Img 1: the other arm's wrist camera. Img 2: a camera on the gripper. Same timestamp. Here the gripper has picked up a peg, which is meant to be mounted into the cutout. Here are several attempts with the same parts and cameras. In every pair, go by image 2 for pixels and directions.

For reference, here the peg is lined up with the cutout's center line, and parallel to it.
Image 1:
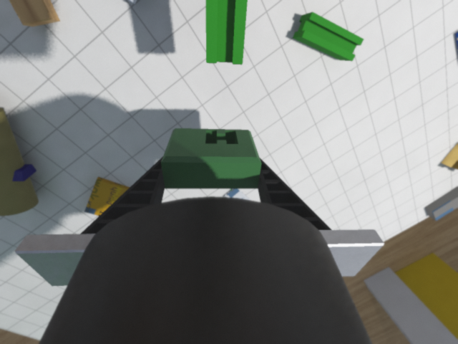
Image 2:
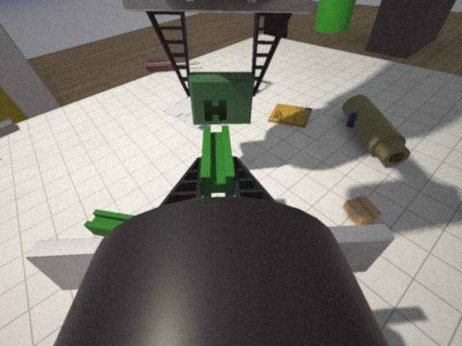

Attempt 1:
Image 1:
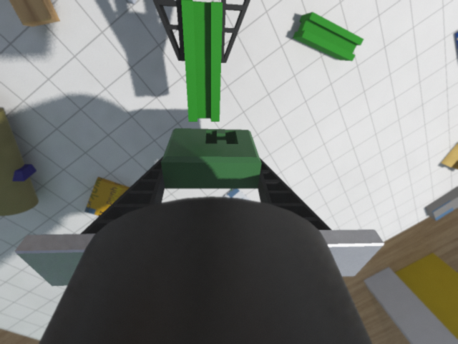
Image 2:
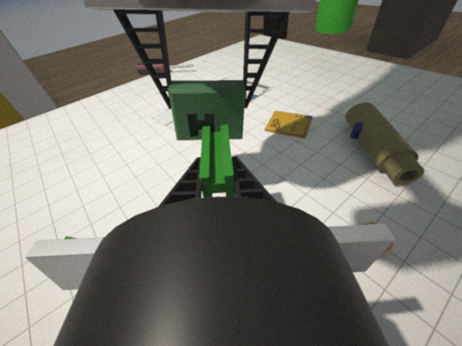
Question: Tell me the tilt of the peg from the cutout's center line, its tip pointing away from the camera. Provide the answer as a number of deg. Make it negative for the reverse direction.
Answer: 0

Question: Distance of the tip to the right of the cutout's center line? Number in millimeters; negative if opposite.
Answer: 9

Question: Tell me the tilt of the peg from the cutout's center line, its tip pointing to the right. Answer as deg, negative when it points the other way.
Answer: 0

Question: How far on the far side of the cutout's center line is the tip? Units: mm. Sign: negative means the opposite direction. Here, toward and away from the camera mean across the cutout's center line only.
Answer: 1

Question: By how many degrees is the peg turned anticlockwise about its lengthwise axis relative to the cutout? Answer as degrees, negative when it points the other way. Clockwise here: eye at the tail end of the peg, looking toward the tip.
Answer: 4

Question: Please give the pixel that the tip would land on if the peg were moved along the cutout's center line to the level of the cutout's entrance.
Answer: x=216, y=128
